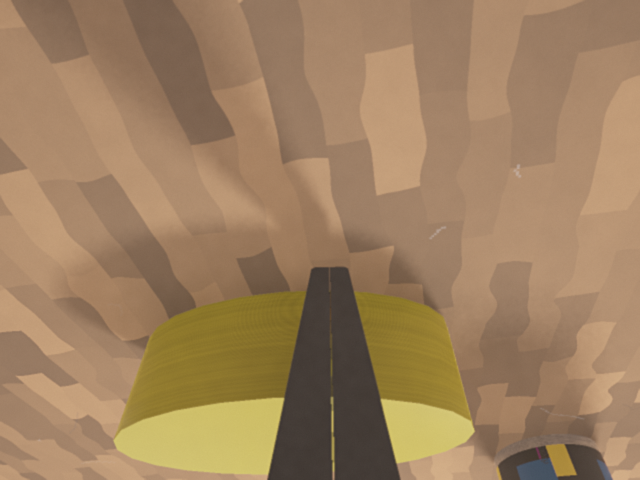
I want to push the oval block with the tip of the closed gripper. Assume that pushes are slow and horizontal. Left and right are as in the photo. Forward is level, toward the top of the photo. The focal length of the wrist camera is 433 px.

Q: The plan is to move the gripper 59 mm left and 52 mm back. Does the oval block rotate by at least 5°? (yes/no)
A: yes
